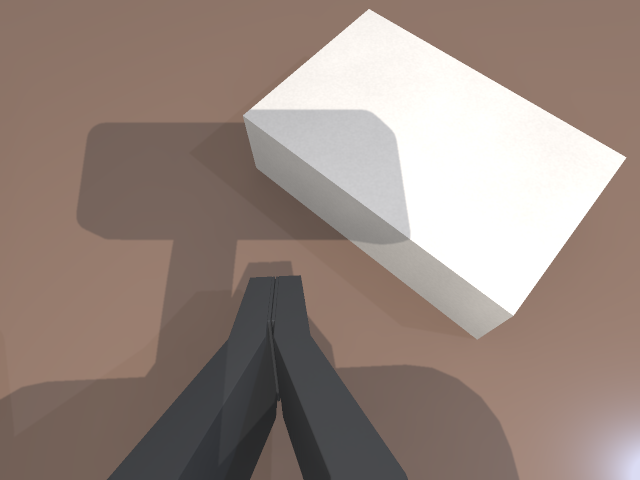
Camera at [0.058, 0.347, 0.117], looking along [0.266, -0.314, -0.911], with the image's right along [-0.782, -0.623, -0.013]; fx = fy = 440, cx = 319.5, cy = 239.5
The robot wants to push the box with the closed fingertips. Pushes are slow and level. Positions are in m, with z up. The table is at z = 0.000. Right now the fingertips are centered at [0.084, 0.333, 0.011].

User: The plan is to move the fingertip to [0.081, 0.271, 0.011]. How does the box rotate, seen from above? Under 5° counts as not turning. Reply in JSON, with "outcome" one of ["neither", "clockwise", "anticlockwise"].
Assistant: {"outcome": "neither"}
